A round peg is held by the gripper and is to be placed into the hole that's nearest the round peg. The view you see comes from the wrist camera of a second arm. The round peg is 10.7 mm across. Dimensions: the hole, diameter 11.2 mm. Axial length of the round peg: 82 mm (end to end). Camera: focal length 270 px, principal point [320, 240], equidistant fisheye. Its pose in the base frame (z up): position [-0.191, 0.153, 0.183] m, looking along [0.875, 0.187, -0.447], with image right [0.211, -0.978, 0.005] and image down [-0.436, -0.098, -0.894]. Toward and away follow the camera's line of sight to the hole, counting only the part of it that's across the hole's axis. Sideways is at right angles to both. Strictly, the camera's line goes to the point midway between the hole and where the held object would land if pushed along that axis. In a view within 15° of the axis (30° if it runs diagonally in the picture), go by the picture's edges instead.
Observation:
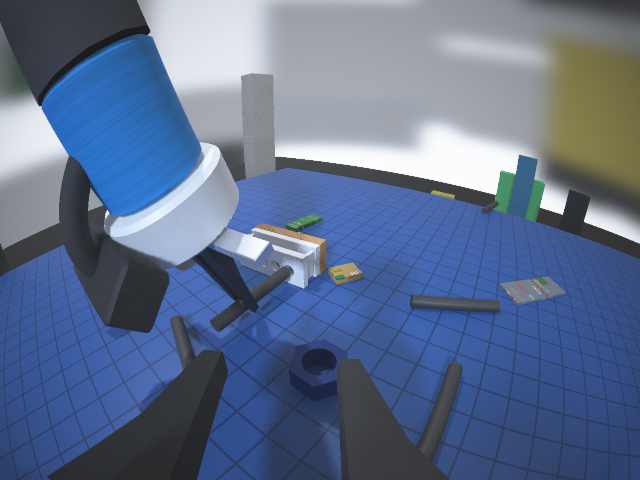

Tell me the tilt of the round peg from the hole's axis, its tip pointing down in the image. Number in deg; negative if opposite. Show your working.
Tip at [285, 271]
50 mm back along its center line: [246, 302]
If it were straight, that would be at [247, 302]
The difference has a component of 1.0 px up in the image
At about 1.32 px/mm, that's 1.0 / 1.32 = 0.8 mm
Its rear end leans asin(0.8 / 50) = 1° that way, so its tip points down in the image
Answer: +1
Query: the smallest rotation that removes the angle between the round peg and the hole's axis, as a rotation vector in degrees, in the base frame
[0, 0, 2]
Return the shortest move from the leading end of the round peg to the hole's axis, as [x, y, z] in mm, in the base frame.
[-0.2, -0.5, -0.5]
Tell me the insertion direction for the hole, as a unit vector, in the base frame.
[0.95, -0.30, 0.00]
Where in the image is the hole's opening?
[288, 270]
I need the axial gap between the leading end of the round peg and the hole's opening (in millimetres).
3.6 mm
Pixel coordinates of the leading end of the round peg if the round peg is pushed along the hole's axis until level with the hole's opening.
[288, 270]
